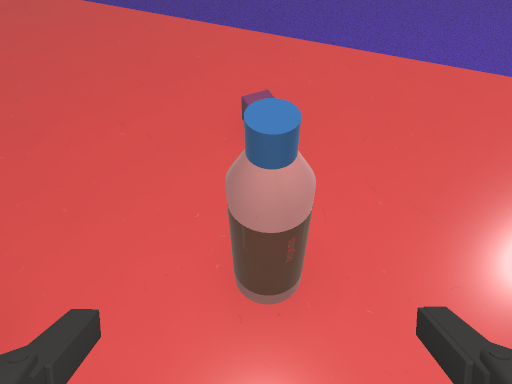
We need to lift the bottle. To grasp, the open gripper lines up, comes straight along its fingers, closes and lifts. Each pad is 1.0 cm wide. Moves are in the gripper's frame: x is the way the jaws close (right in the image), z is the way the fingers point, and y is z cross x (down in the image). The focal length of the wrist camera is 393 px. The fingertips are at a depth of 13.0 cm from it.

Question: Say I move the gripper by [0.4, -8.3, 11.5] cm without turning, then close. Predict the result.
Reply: It slips out as the fingers close.
